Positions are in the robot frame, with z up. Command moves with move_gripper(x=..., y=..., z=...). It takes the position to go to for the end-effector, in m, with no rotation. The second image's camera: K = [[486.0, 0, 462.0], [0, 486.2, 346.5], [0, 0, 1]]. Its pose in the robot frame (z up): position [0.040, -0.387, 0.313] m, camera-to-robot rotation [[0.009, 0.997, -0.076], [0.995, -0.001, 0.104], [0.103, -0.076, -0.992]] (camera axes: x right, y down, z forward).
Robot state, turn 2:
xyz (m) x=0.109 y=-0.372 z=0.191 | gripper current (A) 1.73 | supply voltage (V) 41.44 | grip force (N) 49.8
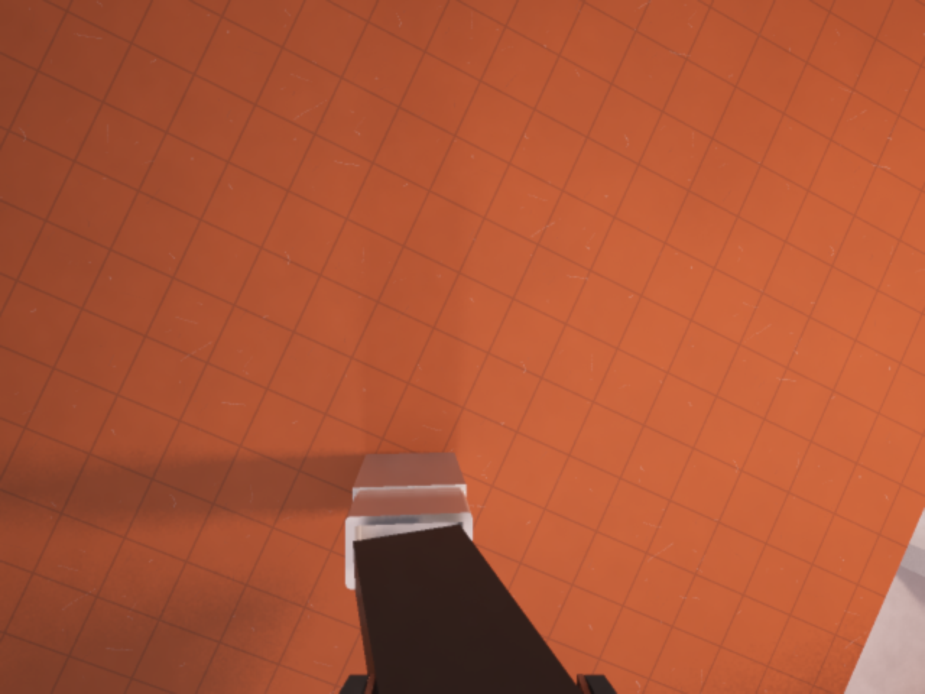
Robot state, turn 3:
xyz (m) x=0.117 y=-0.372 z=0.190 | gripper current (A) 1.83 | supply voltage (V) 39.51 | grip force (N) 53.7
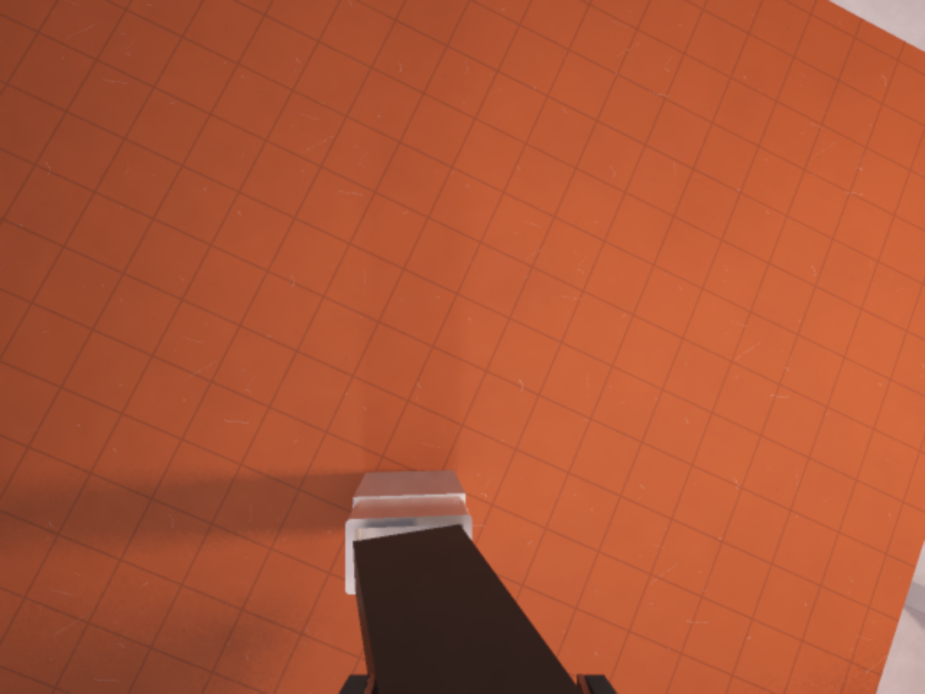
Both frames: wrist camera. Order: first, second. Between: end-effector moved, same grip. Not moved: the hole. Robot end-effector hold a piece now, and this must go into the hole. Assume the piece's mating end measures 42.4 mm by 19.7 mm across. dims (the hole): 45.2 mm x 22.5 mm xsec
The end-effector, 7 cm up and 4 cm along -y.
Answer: move_gripper(x=0.117, y=-0.412, z=0.260)
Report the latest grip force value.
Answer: 53.7 N
